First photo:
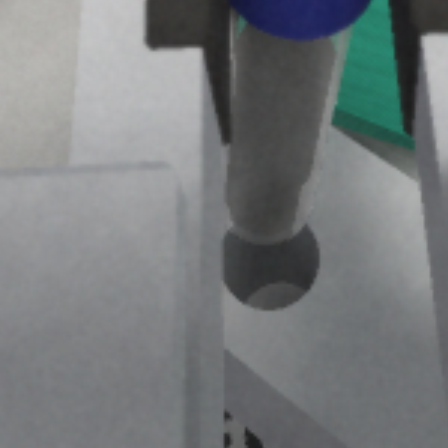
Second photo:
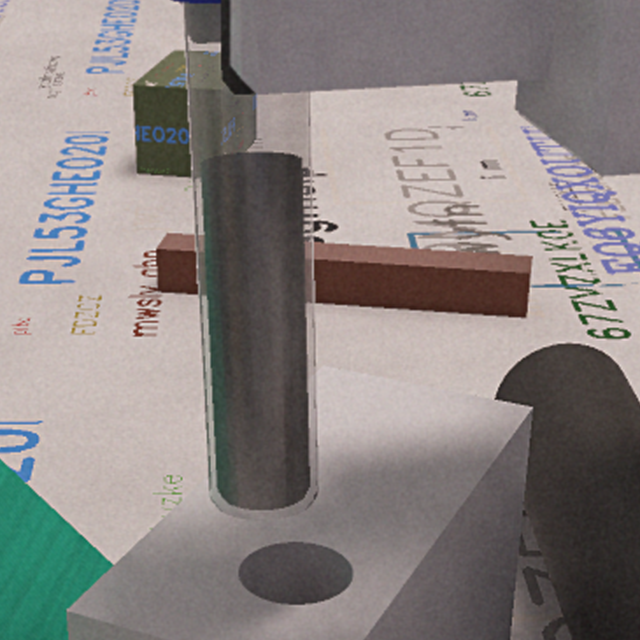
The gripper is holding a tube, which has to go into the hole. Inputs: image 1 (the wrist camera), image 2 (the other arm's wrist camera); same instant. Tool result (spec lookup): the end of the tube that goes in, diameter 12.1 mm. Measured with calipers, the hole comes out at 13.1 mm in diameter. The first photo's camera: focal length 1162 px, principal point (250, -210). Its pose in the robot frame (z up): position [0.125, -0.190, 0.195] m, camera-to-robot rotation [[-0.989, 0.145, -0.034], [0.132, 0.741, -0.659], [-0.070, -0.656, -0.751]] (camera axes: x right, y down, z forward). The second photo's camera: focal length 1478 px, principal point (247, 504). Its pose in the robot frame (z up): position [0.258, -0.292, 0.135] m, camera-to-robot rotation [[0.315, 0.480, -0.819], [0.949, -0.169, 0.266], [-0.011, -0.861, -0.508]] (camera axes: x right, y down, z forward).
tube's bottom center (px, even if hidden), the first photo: (263, 199)
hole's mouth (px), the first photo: (269, 257)
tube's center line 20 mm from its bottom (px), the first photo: (274, 128)
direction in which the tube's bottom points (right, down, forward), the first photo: [-0.05, 0.66, 0.75]
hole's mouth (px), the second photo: (295, 572)
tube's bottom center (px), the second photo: (264, 500)
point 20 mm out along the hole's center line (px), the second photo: (297, 415)
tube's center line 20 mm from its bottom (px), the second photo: (257, 325)
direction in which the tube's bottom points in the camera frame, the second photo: [0.04, 0.91, 0.40]
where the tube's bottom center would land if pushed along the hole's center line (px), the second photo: (264, 576)
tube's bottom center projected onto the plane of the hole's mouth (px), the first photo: (268, 229)
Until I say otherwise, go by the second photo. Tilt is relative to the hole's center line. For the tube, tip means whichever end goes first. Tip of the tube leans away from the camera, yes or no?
No
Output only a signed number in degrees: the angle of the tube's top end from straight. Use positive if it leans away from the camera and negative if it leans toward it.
7
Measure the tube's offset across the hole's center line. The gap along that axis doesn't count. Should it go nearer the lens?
No
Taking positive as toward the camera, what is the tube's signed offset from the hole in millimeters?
+0.8 mm
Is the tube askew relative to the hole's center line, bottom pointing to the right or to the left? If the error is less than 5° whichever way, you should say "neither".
neither
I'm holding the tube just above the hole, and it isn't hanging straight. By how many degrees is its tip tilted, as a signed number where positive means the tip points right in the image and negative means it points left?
2°
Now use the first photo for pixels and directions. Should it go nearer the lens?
Yes
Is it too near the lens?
No
